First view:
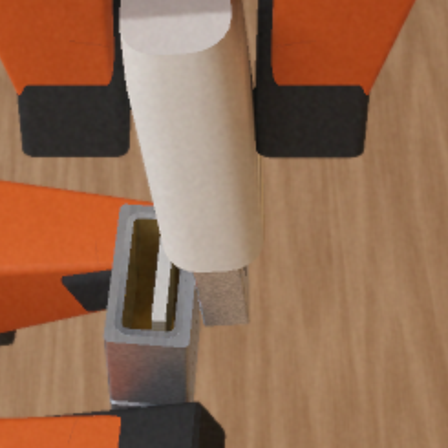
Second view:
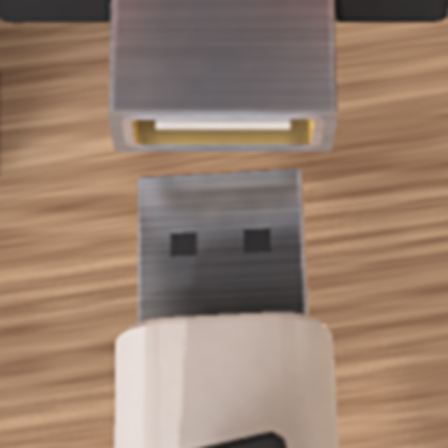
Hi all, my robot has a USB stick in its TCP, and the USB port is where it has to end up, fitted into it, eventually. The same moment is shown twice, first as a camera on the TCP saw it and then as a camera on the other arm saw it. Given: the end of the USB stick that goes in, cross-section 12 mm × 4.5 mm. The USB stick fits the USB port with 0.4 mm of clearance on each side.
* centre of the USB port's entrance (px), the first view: [153, 273]
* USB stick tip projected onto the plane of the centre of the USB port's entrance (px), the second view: [221, 166]

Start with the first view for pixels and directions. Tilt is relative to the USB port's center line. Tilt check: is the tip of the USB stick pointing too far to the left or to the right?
right

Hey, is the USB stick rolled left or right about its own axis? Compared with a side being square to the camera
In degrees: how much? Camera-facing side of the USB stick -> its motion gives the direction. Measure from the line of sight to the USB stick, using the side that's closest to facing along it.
left, 8°
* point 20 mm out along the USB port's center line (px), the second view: [223, 415]
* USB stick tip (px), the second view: [221, 183]

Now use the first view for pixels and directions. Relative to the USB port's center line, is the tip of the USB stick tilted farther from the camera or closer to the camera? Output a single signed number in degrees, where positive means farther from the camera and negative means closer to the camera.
-2

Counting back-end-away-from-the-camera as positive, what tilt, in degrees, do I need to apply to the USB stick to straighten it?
-2 degrees
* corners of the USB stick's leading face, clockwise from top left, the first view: [203, 223], [247, 221], [250, 325], [203, 327]

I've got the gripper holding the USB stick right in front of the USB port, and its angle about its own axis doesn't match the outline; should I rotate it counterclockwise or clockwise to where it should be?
Rotate it 5° clockwise.

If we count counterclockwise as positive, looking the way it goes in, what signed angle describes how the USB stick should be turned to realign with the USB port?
-5°
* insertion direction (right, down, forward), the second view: [0.01, -0.91, 0.42]
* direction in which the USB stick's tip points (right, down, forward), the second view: [-0.01, -0.86, 0.51]
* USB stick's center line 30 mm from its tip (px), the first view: [193, 84]

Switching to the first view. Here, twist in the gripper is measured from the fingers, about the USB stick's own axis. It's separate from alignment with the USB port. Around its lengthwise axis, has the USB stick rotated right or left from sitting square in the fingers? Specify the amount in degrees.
0°
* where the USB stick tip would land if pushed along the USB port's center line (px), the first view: [226, 280]
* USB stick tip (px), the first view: [226, 273]
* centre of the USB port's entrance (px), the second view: [222, 131]

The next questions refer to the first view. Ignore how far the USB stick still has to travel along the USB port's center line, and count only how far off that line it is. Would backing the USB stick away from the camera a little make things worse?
No

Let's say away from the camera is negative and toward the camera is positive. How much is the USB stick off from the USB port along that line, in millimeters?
+0.7 mm
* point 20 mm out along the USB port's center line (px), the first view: [148, 160]
